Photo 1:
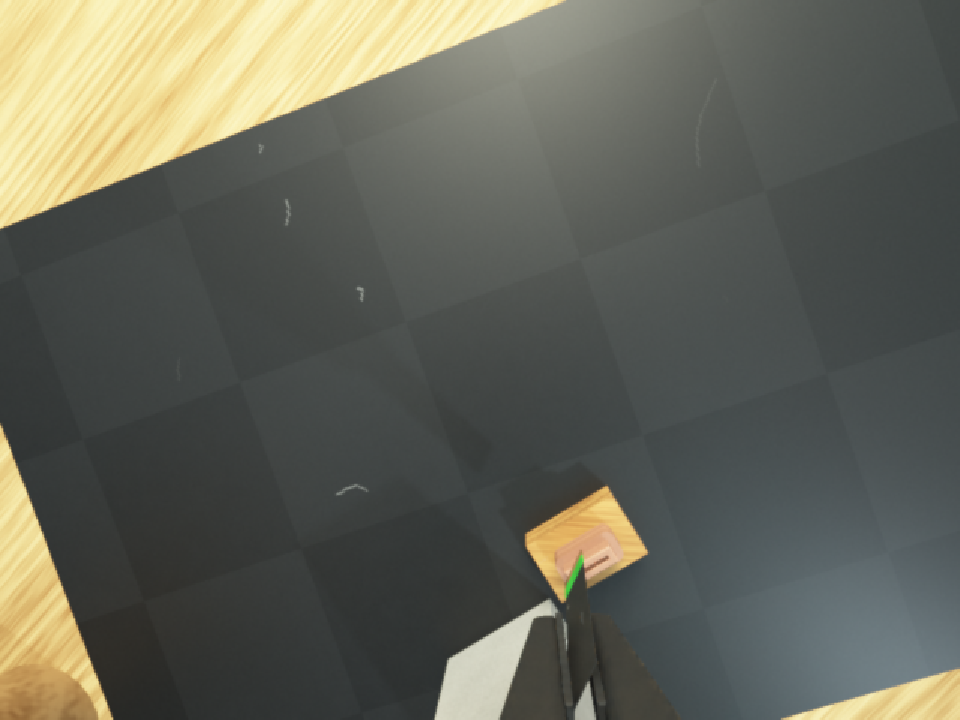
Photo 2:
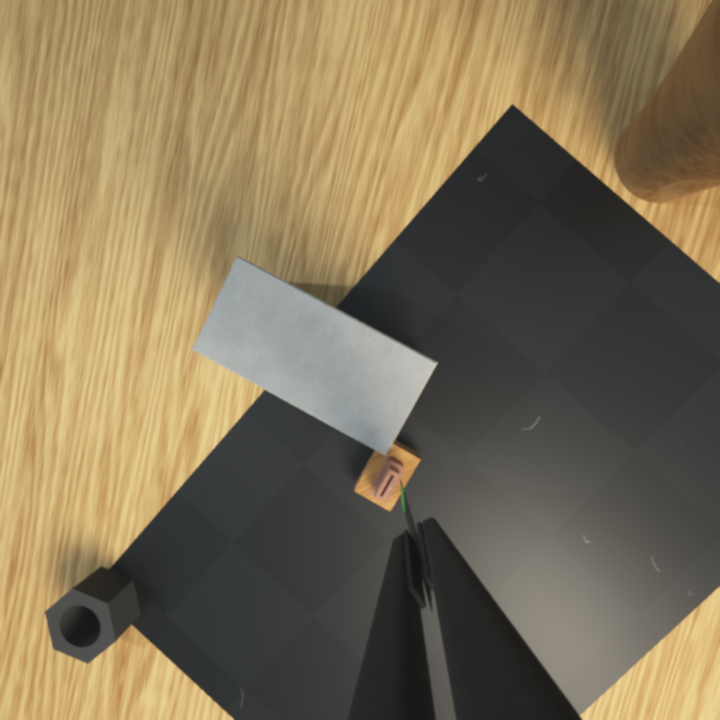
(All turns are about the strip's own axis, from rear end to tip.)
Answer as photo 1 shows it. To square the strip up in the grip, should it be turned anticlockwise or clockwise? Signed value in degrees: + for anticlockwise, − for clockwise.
29

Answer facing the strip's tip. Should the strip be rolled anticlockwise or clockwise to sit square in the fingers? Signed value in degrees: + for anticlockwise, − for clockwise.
-29

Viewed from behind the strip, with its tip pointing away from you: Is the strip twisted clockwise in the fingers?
yes

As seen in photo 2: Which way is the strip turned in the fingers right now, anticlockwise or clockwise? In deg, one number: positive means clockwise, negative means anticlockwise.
29

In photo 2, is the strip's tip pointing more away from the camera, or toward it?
away
